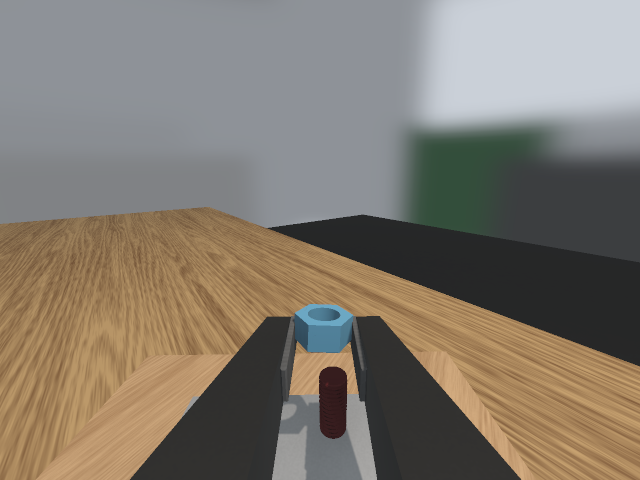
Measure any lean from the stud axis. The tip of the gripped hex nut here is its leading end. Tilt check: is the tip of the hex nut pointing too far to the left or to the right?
left
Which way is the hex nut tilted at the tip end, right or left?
Left
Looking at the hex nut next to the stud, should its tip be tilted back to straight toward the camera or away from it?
Its tip should be tilted back away from the camera.
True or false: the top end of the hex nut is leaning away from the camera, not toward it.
True
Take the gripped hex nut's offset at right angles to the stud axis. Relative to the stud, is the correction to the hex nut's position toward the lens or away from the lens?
Away from the lens
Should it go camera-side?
No.
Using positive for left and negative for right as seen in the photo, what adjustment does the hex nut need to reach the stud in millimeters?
-3 mm
